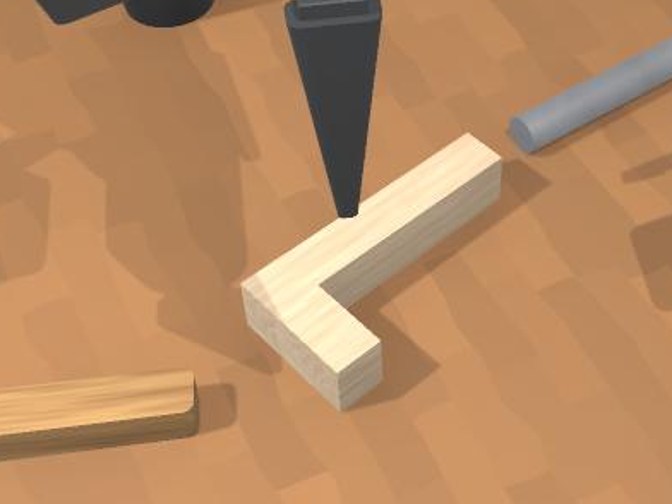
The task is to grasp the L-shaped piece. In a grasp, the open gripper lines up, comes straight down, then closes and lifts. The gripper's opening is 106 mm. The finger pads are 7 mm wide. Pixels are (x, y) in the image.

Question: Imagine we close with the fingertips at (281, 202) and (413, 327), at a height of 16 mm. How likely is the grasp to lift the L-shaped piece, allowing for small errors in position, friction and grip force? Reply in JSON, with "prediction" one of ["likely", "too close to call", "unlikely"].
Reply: {"prediction": "likely"}
